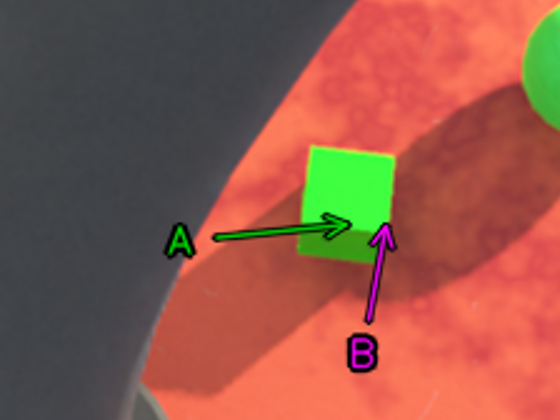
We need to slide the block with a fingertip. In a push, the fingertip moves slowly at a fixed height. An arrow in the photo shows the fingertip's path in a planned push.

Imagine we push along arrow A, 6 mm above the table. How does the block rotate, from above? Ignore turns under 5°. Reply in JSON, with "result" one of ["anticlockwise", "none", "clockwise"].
{"result": "anticlockwise"}
